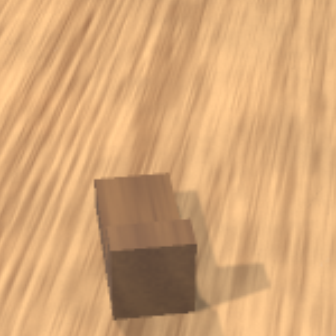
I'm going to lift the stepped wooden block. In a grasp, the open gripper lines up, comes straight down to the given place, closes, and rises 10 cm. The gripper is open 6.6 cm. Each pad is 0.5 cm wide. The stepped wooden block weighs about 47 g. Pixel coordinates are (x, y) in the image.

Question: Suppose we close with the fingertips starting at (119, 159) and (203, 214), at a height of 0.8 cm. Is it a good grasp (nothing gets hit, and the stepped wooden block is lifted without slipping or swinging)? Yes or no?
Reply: No
